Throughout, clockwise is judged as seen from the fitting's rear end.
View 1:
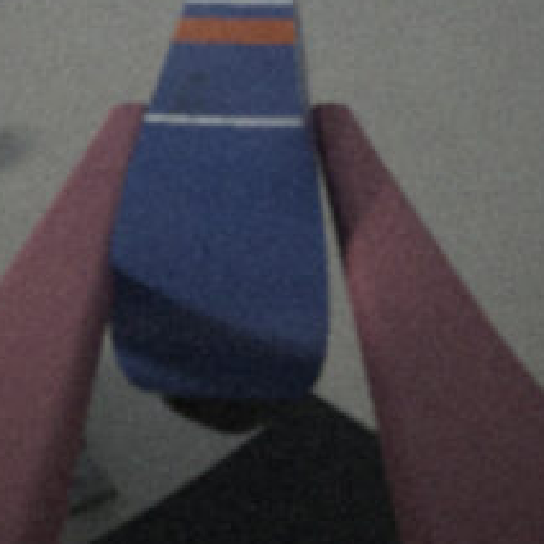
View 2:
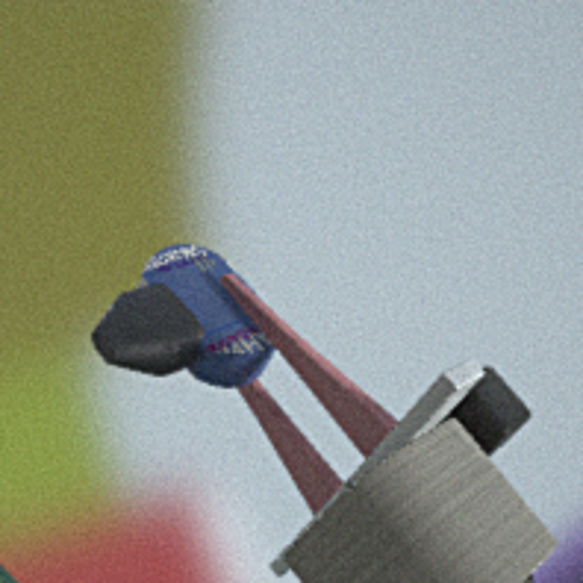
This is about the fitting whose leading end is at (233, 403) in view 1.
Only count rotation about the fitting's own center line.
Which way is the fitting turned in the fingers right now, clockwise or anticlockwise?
Clockwise
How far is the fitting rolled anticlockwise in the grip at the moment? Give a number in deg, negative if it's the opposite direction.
-3
